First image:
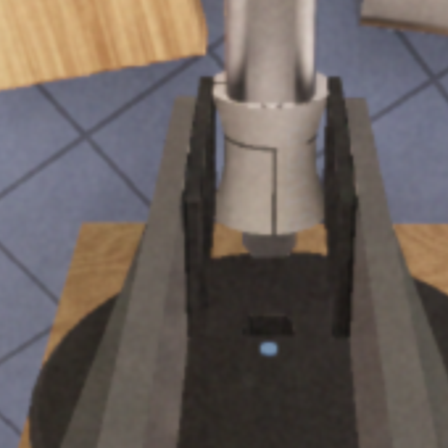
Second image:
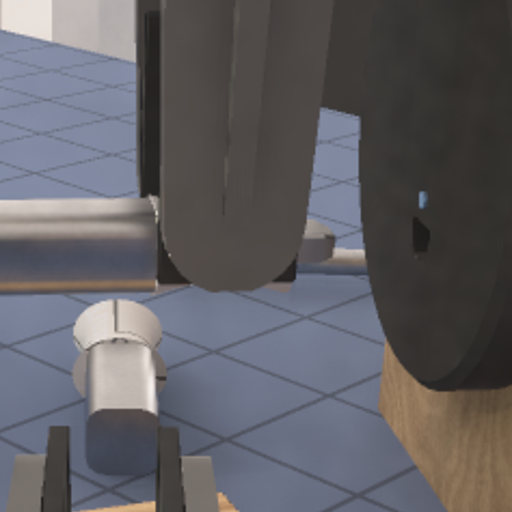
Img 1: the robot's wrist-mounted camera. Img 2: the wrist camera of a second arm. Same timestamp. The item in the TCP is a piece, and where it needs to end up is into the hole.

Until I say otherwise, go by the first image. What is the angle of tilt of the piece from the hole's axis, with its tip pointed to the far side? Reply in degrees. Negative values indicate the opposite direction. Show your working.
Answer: Tip at [269, 249]
30 mm back along its center line: [271, 18]
If it were straight, that would be at [271, 18]
The difference has a component of 0.0 px to the near side
At about 3.36 px/mm, that's 0.0 / 3.36 = 0.0 mm
Its back end leans asin(0.0 / 30) = 0° that way
Final answer: 0
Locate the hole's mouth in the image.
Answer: [268, 324]
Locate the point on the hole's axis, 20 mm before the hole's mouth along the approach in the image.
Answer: [269, 186]
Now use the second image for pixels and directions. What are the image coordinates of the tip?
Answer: [330, 242]
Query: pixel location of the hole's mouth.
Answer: [419, 240]
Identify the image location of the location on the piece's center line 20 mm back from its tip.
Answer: [166, 245]
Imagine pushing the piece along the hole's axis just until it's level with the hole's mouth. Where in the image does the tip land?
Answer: [419, 240]
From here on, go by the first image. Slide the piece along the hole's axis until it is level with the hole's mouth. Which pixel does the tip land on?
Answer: [268, 324]
